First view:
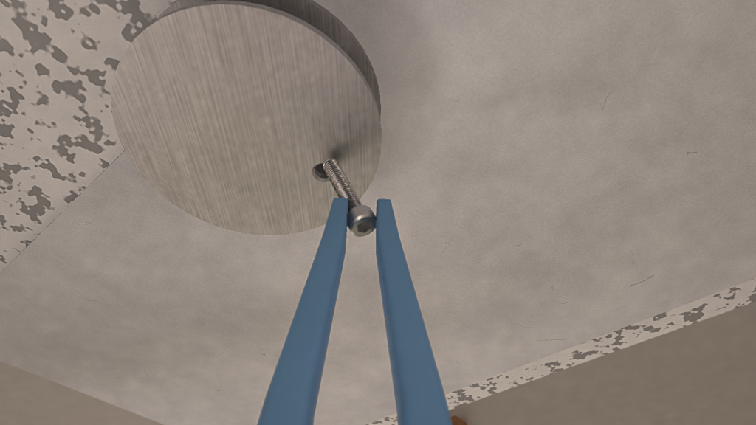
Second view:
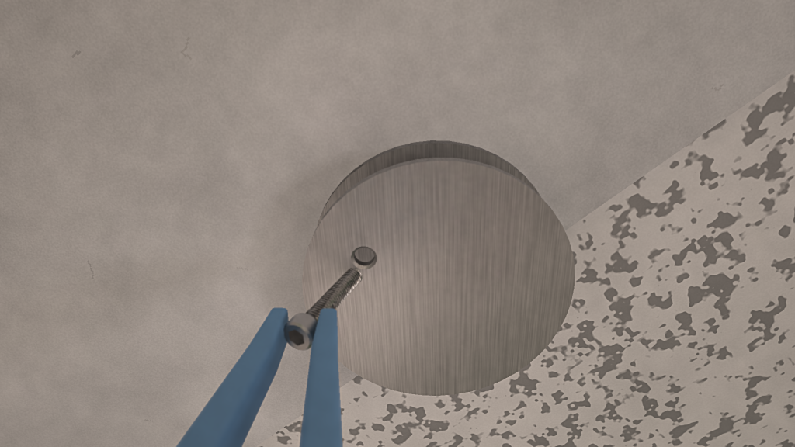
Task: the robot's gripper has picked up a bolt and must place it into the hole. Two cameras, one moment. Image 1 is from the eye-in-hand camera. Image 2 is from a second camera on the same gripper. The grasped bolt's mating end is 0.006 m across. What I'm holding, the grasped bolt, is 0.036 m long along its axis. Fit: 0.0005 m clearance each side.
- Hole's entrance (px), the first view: (323, 172)
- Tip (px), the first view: (330, 164)
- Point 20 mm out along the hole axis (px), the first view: (318, 206)
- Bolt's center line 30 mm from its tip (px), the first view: (358, 215)
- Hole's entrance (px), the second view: (364, 258)
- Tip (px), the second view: (354, 275)
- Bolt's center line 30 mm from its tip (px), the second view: (307, 325)
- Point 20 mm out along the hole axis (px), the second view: (359, 289)
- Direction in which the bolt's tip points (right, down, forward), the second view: [0.37, -0.38, 0.85]
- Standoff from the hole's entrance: 2.4 mm
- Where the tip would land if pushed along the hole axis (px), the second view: (355, 271)
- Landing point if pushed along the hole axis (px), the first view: (331, 161)
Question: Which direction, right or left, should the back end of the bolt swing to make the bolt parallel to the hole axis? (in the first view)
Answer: Left
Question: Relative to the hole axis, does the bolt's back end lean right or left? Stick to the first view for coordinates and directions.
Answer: Right
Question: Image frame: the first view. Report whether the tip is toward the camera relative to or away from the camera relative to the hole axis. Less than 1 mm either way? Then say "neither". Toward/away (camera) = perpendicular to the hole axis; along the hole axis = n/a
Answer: Toward
